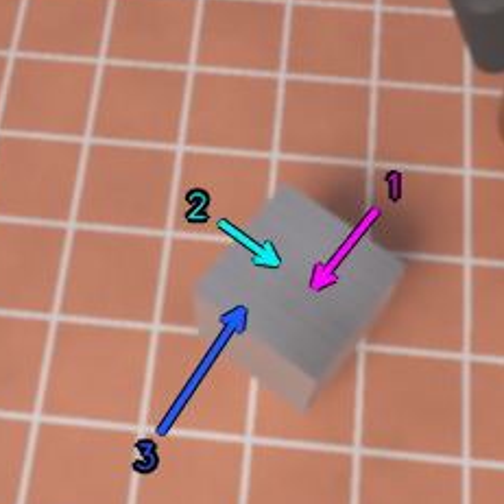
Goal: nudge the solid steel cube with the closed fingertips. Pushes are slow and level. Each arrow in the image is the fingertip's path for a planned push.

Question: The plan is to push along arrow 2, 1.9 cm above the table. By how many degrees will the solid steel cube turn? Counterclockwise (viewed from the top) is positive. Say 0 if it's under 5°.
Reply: -21
